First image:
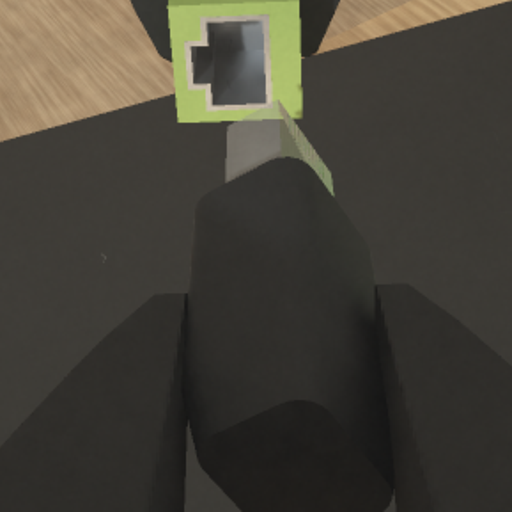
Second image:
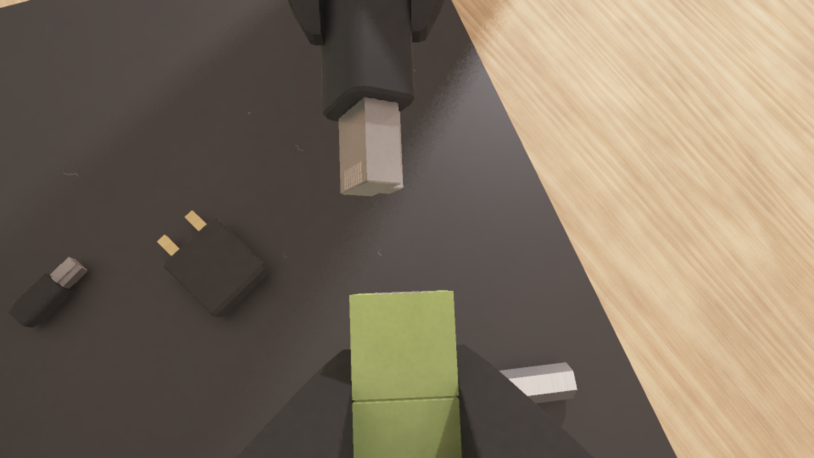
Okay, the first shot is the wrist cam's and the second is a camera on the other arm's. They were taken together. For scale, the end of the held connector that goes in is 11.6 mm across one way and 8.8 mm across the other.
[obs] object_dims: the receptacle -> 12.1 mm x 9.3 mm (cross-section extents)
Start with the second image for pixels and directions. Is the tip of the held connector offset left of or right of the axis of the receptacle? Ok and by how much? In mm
4.9 mm left
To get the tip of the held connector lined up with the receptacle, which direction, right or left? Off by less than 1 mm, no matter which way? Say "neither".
right
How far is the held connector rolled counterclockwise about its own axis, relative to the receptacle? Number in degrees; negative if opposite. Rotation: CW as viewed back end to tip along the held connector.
+29
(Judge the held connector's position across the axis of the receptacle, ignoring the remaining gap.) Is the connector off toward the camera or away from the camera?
away from the camera
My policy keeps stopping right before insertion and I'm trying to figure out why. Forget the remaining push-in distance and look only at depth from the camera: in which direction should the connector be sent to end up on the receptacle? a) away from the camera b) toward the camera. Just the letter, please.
b
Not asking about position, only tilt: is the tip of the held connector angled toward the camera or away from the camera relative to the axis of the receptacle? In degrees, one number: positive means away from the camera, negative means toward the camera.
0
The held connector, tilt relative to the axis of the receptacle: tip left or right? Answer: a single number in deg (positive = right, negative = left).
0
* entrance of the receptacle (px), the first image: (237, 63)
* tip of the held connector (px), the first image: (279, 149)
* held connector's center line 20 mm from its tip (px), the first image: (285, 266)
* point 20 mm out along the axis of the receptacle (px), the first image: (235, 150)
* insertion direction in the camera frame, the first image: [-0.03, -0.45, 0.89]
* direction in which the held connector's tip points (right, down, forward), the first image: [-0.03, -0.46, 0.89]
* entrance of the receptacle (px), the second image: (401, 292)
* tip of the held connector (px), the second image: (369, 189)
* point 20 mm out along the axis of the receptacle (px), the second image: (397, 180)
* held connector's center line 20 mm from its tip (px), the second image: (366, 84)
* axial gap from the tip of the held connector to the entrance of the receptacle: 18.7 mm
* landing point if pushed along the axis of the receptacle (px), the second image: (373, 293)
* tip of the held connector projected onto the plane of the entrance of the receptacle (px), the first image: (275, 68)
